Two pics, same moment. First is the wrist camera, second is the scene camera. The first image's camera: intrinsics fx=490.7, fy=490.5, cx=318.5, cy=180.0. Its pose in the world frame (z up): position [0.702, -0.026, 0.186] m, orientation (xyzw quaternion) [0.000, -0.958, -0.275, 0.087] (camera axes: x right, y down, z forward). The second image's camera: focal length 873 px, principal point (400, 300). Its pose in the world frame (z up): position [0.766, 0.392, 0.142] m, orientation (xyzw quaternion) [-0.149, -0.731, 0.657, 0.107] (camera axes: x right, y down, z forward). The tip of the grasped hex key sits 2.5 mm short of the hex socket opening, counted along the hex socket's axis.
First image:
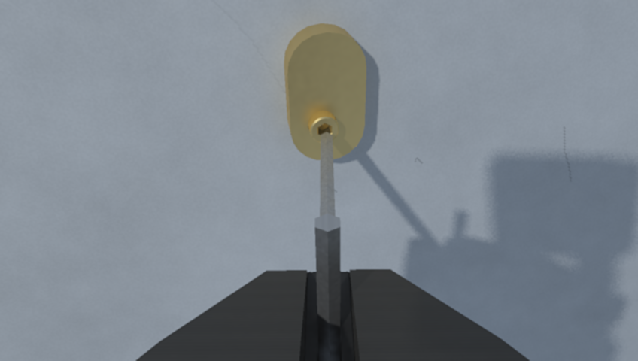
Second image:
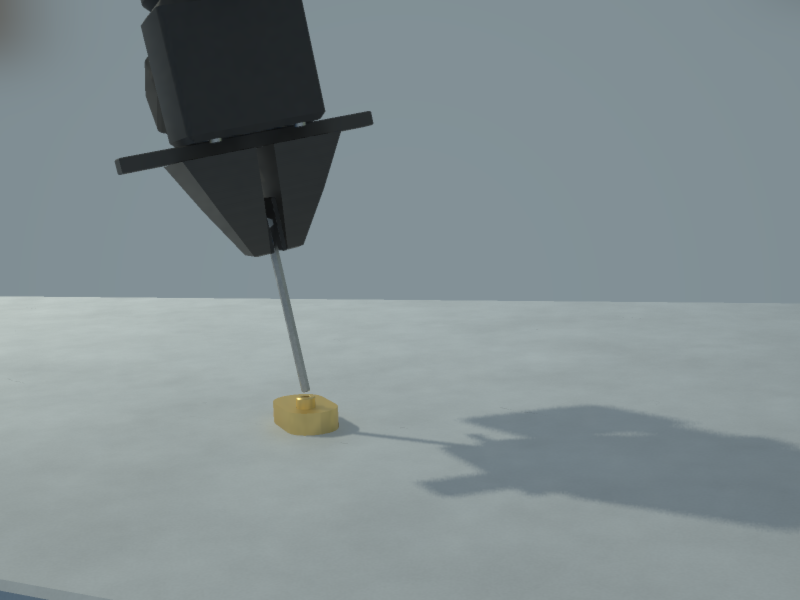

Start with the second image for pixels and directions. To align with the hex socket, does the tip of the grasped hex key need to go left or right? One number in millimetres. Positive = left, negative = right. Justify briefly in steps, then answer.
Tip at (306, 391), hex socket at (305, 396)
Gap along the axis ≈ 2.5 mm
Pushed straight in, it lands at (306, 396)
Its miss has a component of 0.6 px right
Scale that way ≈ 2.37 px/mm
Offset = 0.6 / 2.37 = 0.3 mm
=> 0.3

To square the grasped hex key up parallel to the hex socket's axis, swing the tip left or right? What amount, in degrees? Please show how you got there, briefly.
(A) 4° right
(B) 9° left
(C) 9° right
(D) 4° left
Tip at (306, 391)
50 mm back along its center line: (279, 276)
If it were straight, that would be at (299, 273)
The difference has a component of 19.8 px left
At about 2.43 px/mm, that's 19.8 / 2.43 = 8.1 mm
Its tail end leans asin(8.1 / 50) = 9° that way, so its tip points right
=> B

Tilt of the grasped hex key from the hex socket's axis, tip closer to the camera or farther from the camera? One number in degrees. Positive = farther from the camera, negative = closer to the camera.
3

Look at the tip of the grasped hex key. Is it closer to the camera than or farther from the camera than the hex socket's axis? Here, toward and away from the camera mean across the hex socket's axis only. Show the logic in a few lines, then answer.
The second image: tip at (306, 391), hex socket at (305, 396)
The first image: tip at (326, 137), hex socket at (324, 130)
Let g be the gap along the axis, d the offset away from the second image's camera, and s the offset to the right in the second image
s ≈ 0.3 mm
In the second image it looks 2.3 mm out along the axis: 0.98 g + 0.22 d = 2.3
In the first image it looks 2.0 mm out along the axis: 0.47 g - 0.7 d + 0.53 s = 2.0
Solving: g = 2.6 mm, d = -0.9 mm
=> Closer

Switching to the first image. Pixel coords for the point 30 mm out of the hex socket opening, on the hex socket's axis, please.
(347, 186)

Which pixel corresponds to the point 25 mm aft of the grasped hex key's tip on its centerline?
(327, 185)

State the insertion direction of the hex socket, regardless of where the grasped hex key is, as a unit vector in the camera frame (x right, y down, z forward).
[-0.17, -0.53, 0.83]

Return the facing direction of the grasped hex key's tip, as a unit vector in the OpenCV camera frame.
[0.01, -0.54, 0.84]

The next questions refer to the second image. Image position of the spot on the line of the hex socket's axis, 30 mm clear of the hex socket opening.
(301, 326)

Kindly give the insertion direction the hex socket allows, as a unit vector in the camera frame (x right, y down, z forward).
[0.04, 0.99, 0.11]

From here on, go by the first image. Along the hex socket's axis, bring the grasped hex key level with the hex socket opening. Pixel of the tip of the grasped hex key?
(324, 133)

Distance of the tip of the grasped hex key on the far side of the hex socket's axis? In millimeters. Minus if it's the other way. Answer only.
0.9

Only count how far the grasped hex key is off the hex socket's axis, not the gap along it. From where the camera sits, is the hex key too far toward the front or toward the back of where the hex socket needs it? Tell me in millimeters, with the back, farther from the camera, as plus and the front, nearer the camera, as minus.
+0.9 mm
